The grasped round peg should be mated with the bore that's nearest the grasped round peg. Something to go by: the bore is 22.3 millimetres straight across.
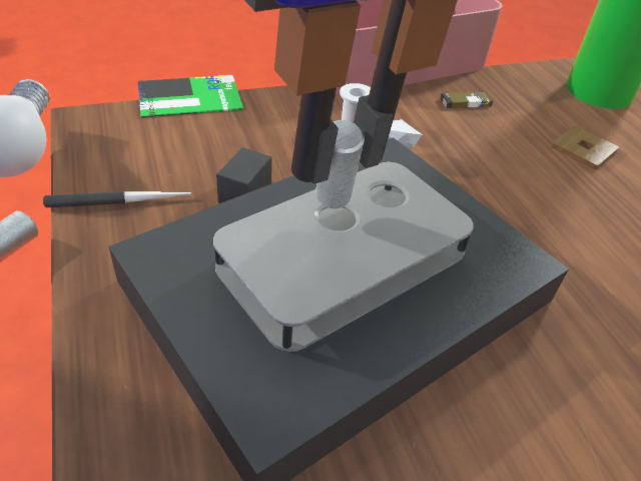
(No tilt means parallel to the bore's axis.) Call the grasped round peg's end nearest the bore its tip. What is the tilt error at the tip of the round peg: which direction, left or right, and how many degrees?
Left, 2°
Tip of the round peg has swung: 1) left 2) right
1
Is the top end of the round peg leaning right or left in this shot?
Right.
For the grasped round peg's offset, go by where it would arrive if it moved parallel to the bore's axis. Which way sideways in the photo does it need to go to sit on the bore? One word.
right
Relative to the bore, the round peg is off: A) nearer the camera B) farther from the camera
B
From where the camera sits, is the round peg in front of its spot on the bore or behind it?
behind
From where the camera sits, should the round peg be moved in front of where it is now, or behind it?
in front
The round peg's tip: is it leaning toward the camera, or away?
away
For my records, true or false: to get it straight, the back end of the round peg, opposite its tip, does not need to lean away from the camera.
False
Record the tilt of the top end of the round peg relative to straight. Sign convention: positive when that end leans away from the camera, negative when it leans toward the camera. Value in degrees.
-17°
